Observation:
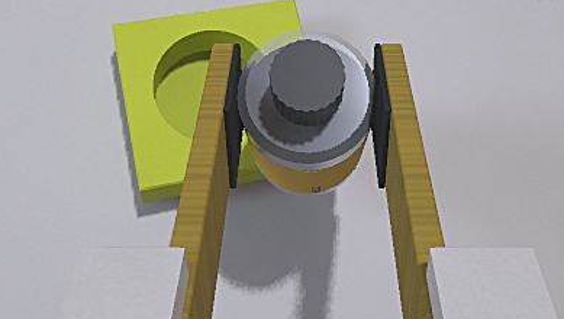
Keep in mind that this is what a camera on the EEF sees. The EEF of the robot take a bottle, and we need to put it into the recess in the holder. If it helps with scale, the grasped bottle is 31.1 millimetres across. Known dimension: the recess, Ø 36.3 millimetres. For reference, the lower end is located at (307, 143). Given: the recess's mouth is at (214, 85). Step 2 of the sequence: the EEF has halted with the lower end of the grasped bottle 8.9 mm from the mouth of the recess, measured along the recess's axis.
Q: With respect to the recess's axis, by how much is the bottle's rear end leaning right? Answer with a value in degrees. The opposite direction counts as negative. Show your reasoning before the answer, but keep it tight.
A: Lower end at (307, 143)
50 mm back along its center line: (307, 90)
If it were straight, that would be at (341, 78)
The difference has a component of 30.5 px left
At about 4.57 px/mm, that's 30.5 / 4.57 = 6.7 mm
Its rear end leans asin(6.7 / 50) = 8° that way, so its lower end points right
Answer: -8
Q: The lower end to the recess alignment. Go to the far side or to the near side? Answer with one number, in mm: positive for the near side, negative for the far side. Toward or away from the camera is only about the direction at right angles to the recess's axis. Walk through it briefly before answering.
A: Lower end at (307, 143), recess at (214, 85)
Gap along the axis ≈ 8.9 mm
Pushed straight in, it lands at (302, 151)
Its miss has a component of 40.2 px to the near side
Scale that way ≈ 3.18 px/mm
Offset = 40.2 / 3.18 = 12.6 mm
Answer: -12.6
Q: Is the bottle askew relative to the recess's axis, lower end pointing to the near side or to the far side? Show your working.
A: If it were straight, the bottle would be seen about 19° from end-on
It's seen about 13° from end-on
Its rear end leans 19 - 13 = 6° to the near side, so its lower end points to the far side
Answer: far side
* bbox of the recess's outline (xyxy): [152, 30, 274, 143]
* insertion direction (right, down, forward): [-0.15, 0.33, 0.93]
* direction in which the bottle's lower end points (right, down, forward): [0.00, 0.28, 0.96]
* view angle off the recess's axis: 21 degrees
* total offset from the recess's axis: 33.0 mm
